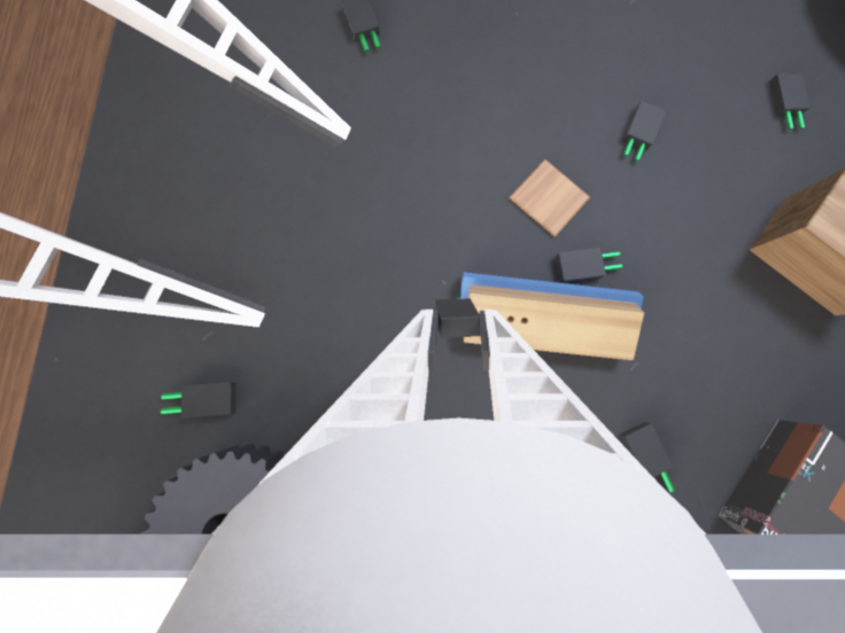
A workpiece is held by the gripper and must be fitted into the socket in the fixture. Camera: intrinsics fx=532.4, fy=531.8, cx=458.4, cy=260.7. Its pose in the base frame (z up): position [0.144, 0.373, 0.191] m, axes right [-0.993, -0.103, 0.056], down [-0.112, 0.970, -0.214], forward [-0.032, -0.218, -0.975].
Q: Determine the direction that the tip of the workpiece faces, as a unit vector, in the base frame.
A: [0.14, -0.42, -0.90]
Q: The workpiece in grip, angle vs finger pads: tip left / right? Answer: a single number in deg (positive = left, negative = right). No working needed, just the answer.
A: 8
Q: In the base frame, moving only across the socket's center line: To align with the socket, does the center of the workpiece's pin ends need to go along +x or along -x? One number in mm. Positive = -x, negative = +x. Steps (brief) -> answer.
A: Move right ≈ 22.1 mm, along [-0.97, -0.22, 0.12]
Move to the far side ≈ 17.0 mm, along [-0.25, 0.85, -0.46]
x: 22.1 × -0.97 + 17.0 × -0.25 = -25.7 mm
So: 25.7
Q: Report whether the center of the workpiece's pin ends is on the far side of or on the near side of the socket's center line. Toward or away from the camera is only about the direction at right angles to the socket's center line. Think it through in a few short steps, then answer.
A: Tip at (449, 300), socket at (517, 320)
Gap along the axis ≈ 17.0 mm
Pushed straight in, it lands at (450, 284)
Its miss has a component of 44.6 px to the near side
Scale that way ≈ 2.63 px/mm
Offset = 44.6 / 2.63 = 17.0 mm
So: near side
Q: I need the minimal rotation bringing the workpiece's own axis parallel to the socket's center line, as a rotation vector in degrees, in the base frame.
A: [-3, 7, -4]
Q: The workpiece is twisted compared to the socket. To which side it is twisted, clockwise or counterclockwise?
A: Counterclockwise
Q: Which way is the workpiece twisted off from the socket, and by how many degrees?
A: Counterclockwise, 7°
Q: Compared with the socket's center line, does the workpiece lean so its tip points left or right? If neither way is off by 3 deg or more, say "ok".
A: left
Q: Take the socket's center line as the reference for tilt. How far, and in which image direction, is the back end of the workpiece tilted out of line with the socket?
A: 8° to the right
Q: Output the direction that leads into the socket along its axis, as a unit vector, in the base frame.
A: [0.00, -0.48, -0.88]
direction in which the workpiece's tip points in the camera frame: [-0.14, -0.23, 0.96]
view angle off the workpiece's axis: 19 deg
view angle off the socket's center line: 23 deg
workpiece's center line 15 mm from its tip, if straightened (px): (448, 318)
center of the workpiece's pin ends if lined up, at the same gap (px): (523, 340)
